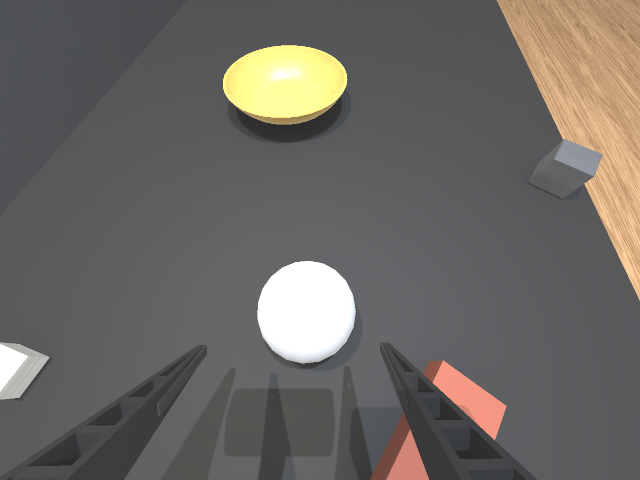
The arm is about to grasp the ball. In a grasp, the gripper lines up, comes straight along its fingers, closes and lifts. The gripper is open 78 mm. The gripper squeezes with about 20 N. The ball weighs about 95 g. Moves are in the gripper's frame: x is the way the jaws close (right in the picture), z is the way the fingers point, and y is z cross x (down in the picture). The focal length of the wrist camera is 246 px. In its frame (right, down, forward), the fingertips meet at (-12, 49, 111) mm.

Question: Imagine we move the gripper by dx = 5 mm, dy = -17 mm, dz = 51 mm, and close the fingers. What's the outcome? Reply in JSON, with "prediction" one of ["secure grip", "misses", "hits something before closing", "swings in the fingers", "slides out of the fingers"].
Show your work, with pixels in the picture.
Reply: Open fingertips: (248, 280) and (369, 278)
Their height above the table: 55 mm
Way in: clear.
The fingers overlap it by 16 mm from their tips.
They meet a corner or a slope.
That's too steep for friction to hold.
Answer: {"prediction": "slides out of the fingers"}

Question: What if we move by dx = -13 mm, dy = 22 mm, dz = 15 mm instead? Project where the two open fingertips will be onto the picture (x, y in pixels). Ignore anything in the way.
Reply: (198, 372) and (347, 370)

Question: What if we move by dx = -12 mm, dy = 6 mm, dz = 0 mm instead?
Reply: (182, 362) and (354, 359)
